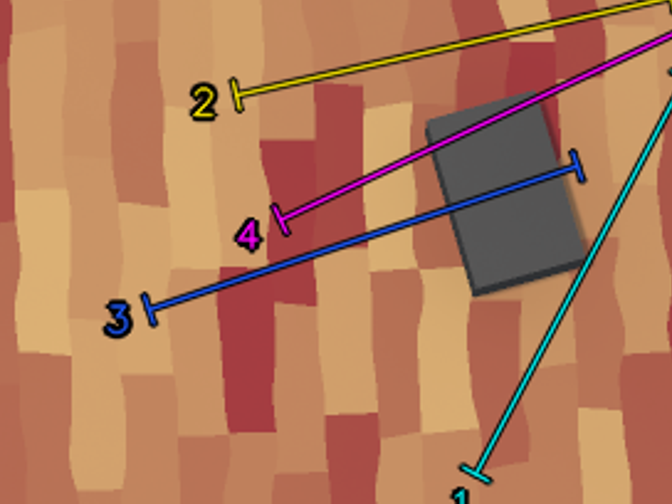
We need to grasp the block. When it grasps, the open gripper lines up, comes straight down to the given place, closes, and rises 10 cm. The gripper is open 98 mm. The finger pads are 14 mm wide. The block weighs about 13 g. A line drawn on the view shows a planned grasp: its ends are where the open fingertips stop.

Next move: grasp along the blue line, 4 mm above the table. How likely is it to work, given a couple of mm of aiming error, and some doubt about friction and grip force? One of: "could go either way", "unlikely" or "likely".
likely
